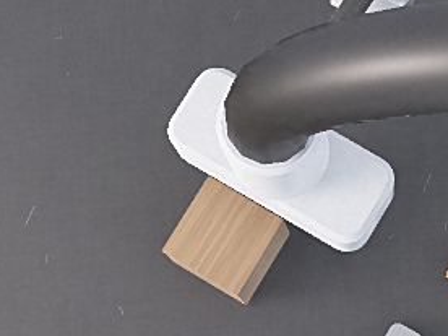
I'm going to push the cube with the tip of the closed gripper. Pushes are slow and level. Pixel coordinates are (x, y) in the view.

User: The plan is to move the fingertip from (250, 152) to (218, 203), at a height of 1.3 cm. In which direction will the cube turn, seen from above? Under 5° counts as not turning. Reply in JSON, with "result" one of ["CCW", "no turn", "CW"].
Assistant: {"result": "CCW"}
